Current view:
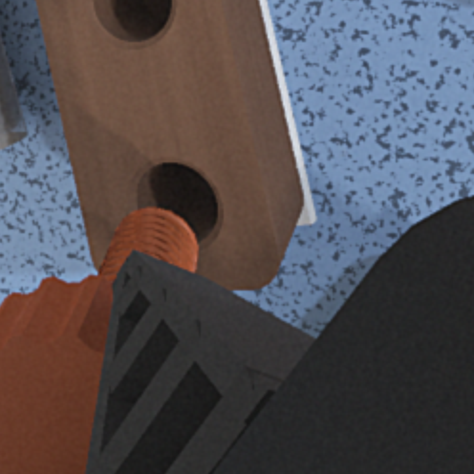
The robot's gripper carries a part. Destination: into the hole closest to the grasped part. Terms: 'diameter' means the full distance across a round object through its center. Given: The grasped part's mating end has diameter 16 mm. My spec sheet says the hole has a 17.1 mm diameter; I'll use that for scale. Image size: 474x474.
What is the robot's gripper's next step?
Swing the part's tail end 8.9° left and 3.9° up in the image, pivoting on its leading end. Move the part 3.0 mm up in the image. Then slide it straight in.
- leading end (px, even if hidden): [156, 245]
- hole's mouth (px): [174, 205]
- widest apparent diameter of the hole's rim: 90 px
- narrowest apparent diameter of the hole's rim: 75 px
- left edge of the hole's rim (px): [134, 198]
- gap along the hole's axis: 12.6 mm
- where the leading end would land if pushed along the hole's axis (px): [176, 220]
